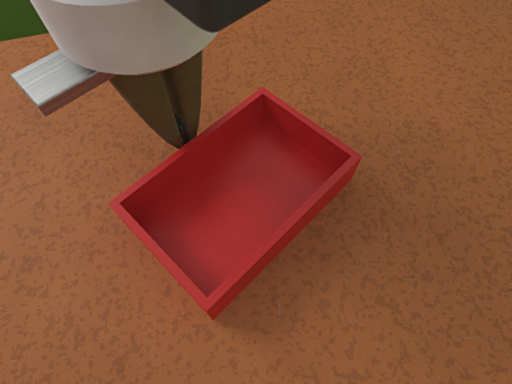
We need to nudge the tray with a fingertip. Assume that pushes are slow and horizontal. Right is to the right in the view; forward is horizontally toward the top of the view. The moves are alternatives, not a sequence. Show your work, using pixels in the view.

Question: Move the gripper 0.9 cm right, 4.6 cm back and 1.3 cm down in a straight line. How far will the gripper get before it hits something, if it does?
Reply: Path of the gripper's tip: [180, 136] to [192, 214]
Height above the table: 1.1 cm to -0.2 cm
After 1.0 cm, a finger hits the tray at [199, 134].
Answer: About 1.0 cm

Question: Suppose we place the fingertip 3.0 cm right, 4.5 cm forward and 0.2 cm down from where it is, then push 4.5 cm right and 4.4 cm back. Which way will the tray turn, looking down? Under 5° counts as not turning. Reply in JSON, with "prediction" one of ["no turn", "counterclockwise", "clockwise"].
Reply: Center of mass: [240, 193]
Path: [232, 84] to [305, 137]
Looking along the push, its line passes 5.4 cm left of the center of mass.
Pushing on the left turns it clockwise.
Answer: {"prediction": "clockwise"}

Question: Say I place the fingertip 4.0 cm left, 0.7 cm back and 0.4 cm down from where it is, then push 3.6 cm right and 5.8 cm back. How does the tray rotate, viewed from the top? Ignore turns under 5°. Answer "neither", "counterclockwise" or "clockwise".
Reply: Center of mass: [240, 193]
Path: [113, 150] to [160, 241]
Looking along the push, its line passes 4.9 cm right of the center of mass.
Pushing on the right turns it counterclockwise.
Answer: counterclockwise

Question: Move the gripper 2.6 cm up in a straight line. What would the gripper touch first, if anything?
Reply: Path of the gripper's tip: [180, 136] to [170, 105]
Height above the table: 1.1 cm to 3.7 cm
Nothing is in the way.
Answer: Nothing

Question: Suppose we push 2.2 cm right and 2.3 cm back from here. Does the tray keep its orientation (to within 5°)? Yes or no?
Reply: Center of mass: [240, 193]
Path: [180, 136] to [215, 168]
The line of the push goes through the center of mass.
That leaves almost no lever to turn it.
Answer: Yes
